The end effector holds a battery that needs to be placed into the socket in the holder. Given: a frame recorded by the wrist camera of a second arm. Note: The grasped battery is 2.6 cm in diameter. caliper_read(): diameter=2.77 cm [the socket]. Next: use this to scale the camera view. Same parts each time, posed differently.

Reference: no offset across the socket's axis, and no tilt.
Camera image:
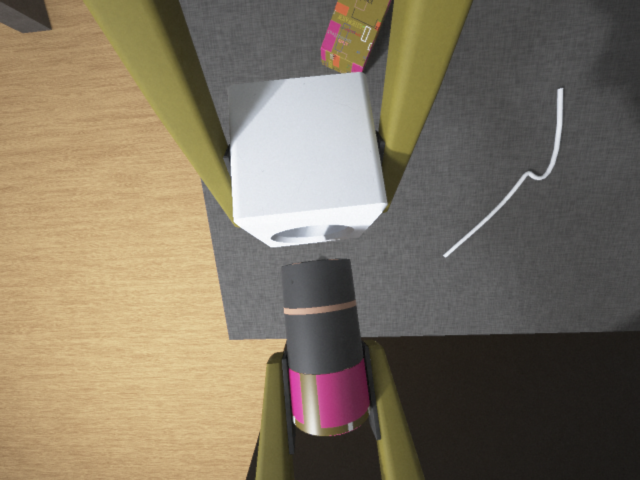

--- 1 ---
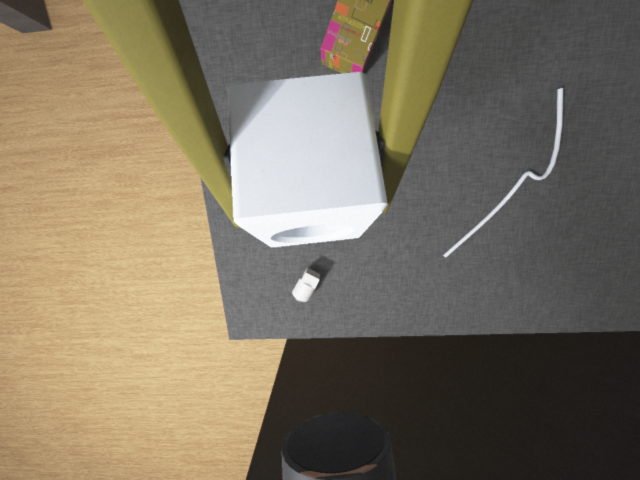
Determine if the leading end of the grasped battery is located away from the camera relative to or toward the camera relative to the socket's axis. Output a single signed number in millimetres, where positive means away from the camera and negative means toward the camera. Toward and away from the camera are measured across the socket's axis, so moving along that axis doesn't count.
-22.8
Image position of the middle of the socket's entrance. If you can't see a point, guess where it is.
(312, 235)
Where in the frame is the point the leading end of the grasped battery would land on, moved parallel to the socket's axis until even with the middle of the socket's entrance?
(311, 219)

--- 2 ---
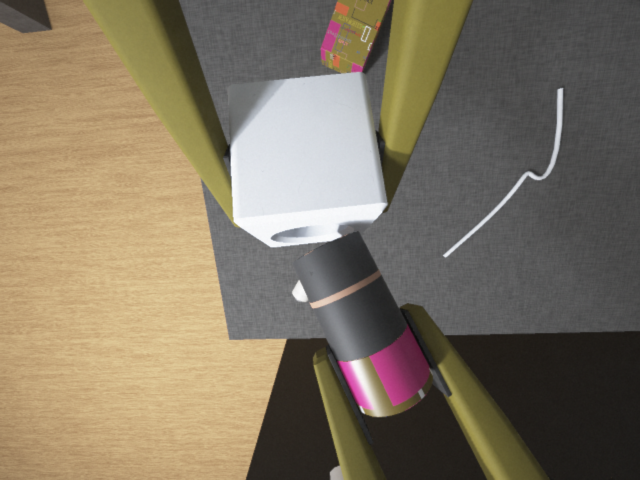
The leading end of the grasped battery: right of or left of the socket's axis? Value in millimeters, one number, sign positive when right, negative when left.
4.1
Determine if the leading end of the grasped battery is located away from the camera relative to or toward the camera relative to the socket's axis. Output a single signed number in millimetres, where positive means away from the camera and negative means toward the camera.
-6.0
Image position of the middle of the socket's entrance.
(312, 235)
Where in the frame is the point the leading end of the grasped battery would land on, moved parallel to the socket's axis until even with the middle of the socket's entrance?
(323, 230)

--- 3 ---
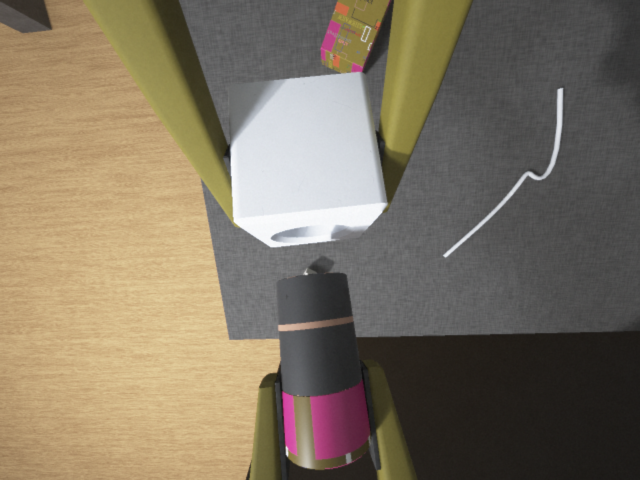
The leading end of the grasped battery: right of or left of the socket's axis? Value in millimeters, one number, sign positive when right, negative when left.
-2.1
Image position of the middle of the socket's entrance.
(312, 235)
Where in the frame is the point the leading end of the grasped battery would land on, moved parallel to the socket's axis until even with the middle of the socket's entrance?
(307, 235)
